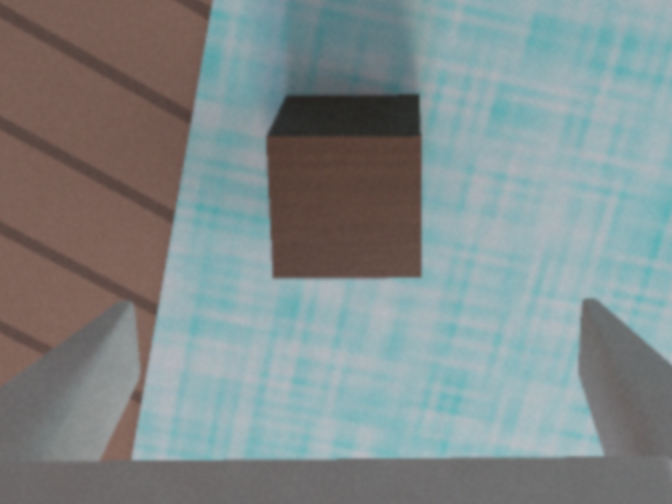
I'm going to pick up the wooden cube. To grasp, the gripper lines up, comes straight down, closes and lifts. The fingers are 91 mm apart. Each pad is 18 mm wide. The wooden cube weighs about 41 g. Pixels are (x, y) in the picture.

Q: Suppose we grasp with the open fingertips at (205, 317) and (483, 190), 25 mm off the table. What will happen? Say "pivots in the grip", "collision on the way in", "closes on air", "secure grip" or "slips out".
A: slips out
